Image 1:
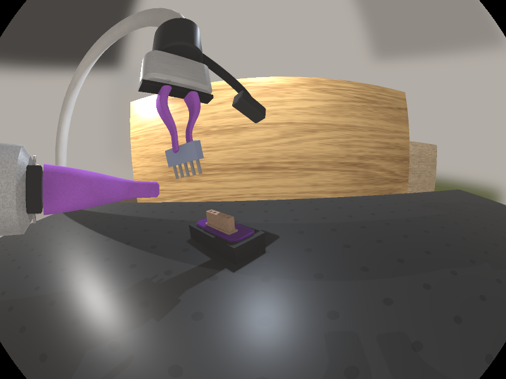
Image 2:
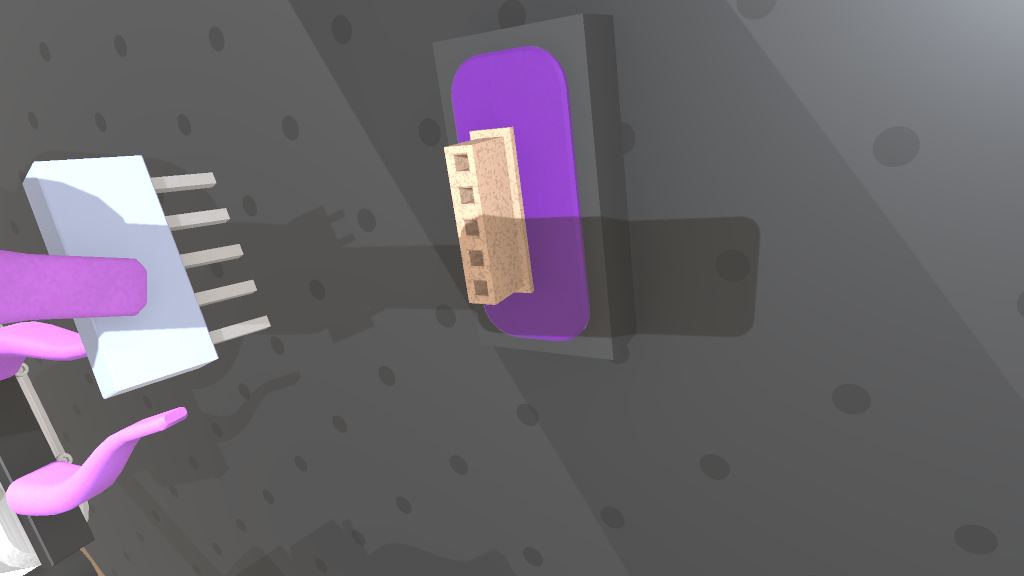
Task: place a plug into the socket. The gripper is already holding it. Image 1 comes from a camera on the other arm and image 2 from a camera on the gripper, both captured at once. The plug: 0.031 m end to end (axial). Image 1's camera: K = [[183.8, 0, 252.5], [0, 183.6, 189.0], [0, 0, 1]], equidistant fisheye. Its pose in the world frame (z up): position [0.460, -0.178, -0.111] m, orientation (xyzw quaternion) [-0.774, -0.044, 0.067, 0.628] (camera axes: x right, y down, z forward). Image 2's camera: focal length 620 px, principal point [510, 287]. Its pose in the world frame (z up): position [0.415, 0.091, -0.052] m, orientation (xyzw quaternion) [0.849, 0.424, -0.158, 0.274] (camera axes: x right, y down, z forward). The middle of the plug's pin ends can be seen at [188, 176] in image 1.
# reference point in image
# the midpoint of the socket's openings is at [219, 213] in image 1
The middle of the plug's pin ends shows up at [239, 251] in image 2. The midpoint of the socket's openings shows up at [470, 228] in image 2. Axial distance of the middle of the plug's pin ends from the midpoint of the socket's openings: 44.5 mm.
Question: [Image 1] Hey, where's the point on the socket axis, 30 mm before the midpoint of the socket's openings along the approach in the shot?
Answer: [216, 186]

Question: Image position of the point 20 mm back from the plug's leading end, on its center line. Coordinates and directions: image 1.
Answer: [183, 156]

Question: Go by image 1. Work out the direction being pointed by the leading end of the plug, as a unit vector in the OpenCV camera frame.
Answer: [0.20, 0.96, 0.21]

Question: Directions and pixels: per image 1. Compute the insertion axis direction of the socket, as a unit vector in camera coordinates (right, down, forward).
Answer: [0.05, 0.98, 0.20]

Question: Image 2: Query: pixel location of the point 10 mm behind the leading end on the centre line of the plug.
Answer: [191, 260]

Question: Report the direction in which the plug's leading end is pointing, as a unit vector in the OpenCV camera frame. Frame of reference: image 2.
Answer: [0.61, -0.23, 0.76]

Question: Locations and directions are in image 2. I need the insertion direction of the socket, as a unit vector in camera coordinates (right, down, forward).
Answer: [0.50, -0.33, 0.80]

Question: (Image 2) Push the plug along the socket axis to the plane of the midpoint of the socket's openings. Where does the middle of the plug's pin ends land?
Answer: [380, 203]

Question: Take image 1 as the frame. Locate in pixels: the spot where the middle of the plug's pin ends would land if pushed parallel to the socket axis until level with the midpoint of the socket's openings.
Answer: [193, 219]

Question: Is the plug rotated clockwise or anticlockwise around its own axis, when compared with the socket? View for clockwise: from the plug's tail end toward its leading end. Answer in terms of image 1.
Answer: Anticlockwise

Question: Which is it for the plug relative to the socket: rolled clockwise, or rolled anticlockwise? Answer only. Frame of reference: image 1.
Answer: Anticlockwise

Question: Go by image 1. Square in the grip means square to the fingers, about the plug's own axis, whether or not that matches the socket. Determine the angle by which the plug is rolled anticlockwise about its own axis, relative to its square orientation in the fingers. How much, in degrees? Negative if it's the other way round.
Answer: 19.5

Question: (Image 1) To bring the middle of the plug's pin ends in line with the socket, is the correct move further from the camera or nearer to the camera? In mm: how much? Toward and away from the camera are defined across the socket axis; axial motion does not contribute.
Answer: 8 mm further

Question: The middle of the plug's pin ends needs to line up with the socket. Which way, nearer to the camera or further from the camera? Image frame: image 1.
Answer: Further

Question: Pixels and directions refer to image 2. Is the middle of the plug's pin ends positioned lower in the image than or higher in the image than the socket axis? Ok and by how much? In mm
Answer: 14 mm higher

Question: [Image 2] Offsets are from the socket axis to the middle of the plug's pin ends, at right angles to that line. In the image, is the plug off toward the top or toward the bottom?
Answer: Top

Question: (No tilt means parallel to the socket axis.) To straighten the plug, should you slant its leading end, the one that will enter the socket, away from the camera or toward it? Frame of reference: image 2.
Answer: away

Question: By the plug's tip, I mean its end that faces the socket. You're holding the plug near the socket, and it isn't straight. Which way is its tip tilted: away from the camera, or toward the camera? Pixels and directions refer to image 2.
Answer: toward
